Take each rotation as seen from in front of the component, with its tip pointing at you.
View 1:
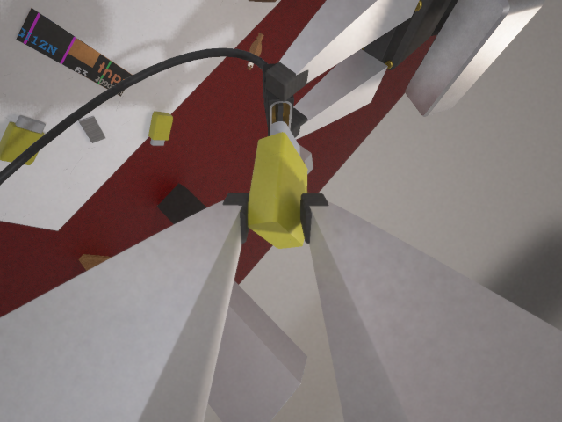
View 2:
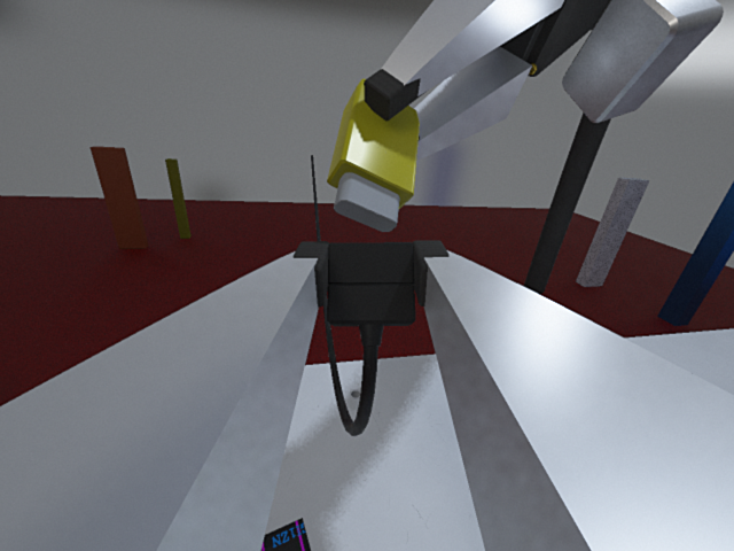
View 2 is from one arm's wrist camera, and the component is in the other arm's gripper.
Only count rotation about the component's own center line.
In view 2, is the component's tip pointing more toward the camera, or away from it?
toward

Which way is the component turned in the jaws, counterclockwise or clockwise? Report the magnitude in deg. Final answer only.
clockwise, 28°

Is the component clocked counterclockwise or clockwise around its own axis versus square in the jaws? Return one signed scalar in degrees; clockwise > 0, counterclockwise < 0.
28
